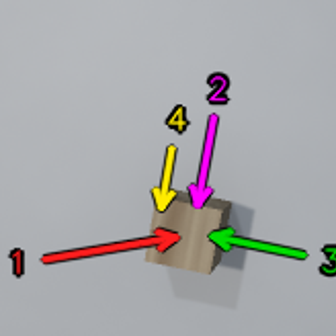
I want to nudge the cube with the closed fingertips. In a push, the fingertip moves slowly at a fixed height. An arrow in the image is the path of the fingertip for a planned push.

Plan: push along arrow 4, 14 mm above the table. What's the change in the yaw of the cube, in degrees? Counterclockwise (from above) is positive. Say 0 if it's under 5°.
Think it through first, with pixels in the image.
The push goes from (171, 148) to (161, 207).
In the image, it goes mostly down.
The center of mass is at (190, 230).
The push's line passes left of the center of mass.
Pushing down, left of the center of mass, turns it counterclockwise.
Answer: 31
